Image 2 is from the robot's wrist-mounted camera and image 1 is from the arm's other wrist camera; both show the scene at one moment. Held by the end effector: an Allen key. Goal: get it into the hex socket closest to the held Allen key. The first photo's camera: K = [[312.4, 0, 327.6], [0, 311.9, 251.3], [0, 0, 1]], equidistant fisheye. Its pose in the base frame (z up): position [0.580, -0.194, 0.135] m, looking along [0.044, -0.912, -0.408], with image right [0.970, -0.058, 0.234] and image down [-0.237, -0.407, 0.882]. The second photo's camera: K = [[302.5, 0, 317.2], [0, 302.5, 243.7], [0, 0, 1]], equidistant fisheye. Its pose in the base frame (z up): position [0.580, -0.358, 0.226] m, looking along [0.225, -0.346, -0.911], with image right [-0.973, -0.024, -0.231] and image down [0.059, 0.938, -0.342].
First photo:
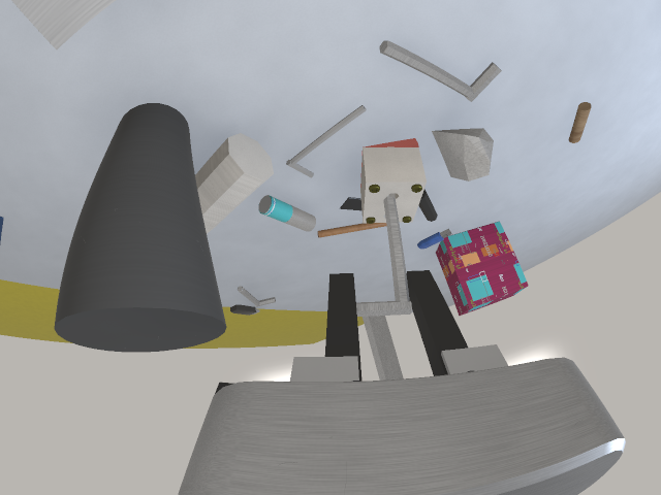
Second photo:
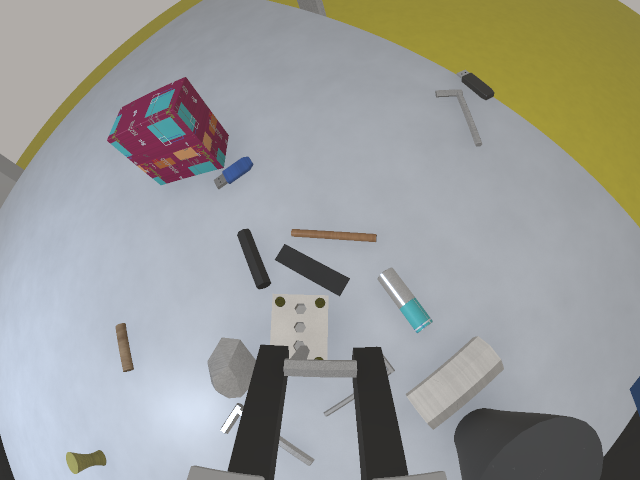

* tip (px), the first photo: (389, 199)
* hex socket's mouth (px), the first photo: (393, 196)
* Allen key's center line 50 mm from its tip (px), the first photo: (399, 270)
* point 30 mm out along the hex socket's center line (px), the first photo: (398, 237)
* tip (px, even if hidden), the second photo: (303, 350)
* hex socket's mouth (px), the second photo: (299, 346)
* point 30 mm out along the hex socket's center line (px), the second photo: (295, 345)
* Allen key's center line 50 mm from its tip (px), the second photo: (298, 360)
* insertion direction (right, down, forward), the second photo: [0.00, 0.35, 0.94]
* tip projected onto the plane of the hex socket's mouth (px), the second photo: (304, 350)
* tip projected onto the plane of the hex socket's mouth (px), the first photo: (388, 194)
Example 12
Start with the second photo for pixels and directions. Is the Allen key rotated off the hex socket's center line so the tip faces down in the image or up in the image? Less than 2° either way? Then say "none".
up
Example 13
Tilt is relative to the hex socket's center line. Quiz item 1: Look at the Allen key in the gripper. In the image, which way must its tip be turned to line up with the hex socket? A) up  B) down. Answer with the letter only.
B
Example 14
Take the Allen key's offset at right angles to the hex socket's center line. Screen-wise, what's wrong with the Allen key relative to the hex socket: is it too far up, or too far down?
It's too far down on the screen.
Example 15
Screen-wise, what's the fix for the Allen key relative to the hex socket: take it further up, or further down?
Take it further up on the screen.
